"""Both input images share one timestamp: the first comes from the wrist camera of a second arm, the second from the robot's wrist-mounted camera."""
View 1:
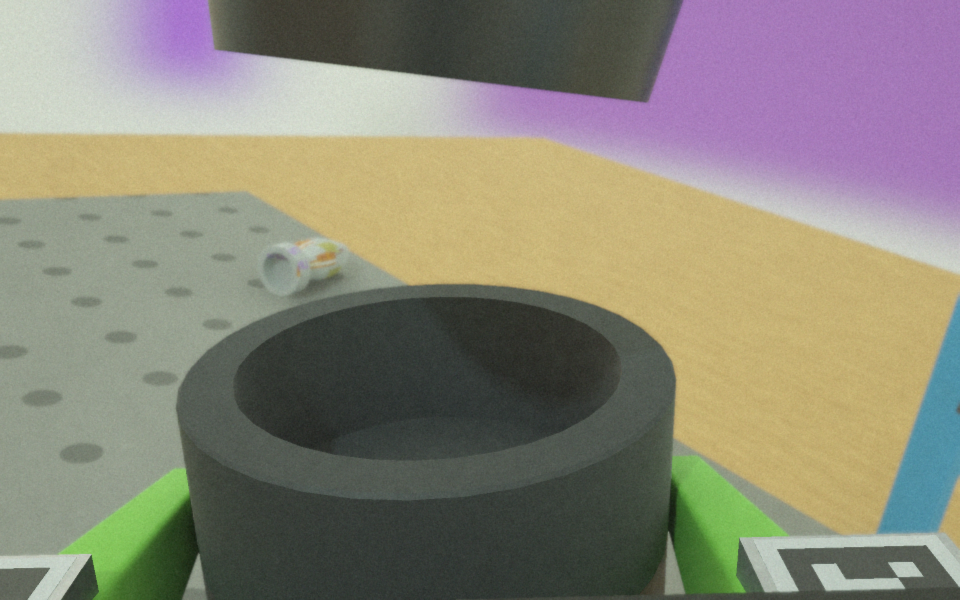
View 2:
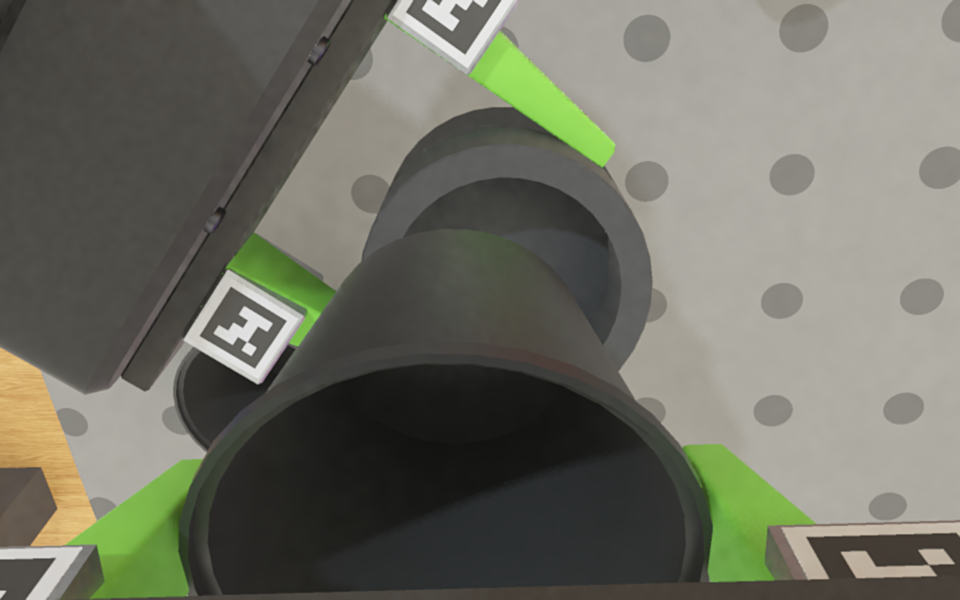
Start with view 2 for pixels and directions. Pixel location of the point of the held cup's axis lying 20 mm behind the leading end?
x=452, y=430

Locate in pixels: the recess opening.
x=505, y=291

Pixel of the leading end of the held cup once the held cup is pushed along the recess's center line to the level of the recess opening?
x=460, y=277

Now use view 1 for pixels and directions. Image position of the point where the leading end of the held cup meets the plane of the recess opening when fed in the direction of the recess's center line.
x=448, y=395

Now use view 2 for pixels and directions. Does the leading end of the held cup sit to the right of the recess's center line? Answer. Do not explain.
No

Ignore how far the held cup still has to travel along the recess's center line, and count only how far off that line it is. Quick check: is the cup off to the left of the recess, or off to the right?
It's off to the left.

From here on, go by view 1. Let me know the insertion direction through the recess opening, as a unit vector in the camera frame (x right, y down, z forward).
[0.02, 0.93, 0.36]

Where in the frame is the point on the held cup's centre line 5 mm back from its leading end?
x=441, y=18

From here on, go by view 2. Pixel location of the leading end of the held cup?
x=454, y=344

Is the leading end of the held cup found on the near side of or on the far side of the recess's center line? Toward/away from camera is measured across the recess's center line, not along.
Near side

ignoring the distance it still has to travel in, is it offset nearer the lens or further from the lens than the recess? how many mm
nearer the lens, 3 mm

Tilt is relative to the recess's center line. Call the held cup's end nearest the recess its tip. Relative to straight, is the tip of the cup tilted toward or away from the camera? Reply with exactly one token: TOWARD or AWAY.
TOWARD

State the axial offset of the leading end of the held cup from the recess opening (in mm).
31

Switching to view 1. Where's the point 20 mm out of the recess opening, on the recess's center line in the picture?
x=420, y=181

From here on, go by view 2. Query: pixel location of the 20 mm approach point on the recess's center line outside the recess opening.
x=507, y=333

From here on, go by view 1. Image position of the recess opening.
x=429, y=362

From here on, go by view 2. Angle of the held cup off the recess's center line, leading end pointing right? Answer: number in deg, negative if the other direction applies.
-1

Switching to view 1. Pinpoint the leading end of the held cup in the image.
x=435, y=77

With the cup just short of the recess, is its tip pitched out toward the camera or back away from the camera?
Out toward the camera

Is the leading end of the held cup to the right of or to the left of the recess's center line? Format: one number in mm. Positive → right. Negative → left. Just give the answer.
+2

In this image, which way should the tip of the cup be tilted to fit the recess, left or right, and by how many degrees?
Right, 9 degrees
